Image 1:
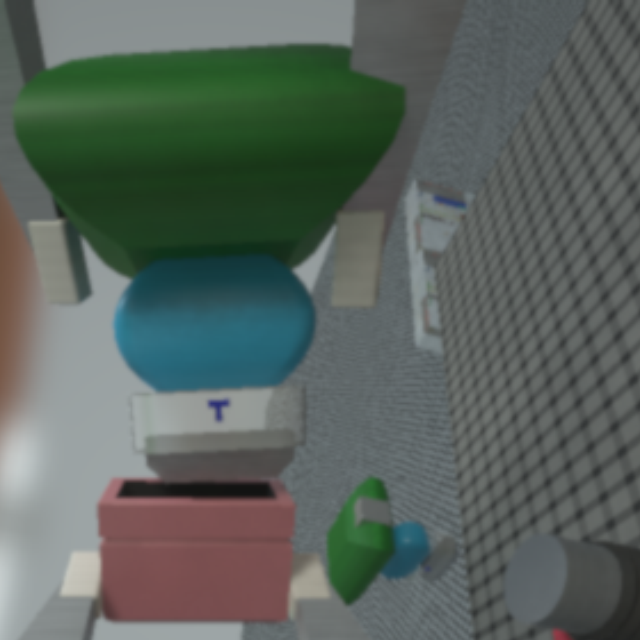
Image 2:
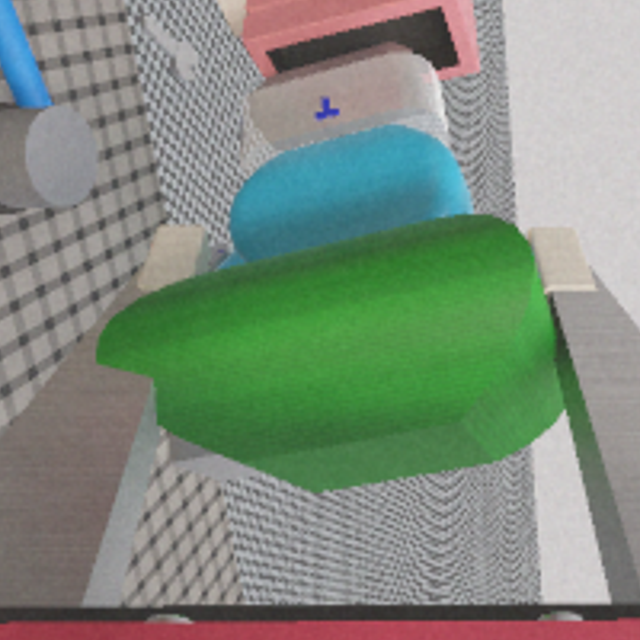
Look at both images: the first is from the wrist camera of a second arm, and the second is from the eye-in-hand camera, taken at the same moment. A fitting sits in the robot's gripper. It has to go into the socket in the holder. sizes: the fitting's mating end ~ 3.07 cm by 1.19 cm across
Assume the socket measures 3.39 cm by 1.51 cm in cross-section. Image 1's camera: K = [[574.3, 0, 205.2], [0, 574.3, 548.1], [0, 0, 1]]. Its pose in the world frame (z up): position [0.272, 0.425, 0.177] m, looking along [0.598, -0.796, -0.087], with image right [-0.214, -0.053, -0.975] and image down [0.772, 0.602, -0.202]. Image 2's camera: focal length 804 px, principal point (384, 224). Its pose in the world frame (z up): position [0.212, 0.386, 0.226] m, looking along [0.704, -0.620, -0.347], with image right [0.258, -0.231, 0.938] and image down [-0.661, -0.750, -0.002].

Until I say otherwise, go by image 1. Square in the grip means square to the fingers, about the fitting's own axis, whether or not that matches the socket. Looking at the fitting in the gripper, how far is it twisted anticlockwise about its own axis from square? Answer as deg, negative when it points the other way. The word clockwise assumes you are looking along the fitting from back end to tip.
+17

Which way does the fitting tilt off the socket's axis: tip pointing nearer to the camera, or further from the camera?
nearer

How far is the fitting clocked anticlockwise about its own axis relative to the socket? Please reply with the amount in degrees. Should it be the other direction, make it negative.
-1

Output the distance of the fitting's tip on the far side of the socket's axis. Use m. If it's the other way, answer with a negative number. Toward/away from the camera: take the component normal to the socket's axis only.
-0.0002

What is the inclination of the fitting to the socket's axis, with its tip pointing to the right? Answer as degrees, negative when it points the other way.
+3

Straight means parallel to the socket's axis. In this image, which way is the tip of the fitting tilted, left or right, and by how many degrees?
Right, 3 degrees

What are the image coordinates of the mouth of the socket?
(196, 489)

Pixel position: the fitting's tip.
(220, 477)

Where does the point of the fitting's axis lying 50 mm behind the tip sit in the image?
(209, 223)

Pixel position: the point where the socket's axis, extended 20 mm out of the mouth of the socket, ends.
(197, 395)

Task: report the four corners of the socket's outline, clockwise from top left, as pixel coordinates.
(123, 480), (269, 481), (278, 499), (114, 498)

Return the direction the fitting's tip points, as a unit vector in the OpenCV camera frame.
[0.05, 0.97, 0.24]

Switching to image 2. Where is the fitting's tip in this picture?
(337, 74)

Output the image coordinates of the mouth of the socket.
(364, 58)

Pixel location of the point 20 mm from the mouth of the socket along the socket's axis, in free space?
(364, 140)

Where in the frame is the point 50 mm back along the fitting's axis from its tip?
(363, 322)

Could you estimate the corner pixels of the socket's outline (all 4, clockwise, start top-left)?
(264, 50), (441, 6), (461, 65), (295, 103)

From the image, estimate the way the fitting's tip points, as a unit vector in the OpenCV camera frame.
[-0.11, -0.87, 0.47]

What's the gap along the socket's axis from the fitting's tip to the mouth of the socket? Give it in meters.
0.0028 m

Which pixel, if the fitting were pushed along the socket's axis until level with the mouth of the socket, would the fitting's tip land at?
(337, 63)

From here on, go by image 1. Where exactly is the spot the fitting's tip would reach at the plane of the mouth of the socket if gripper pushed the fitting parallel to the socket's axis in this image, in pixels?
(220, 489)
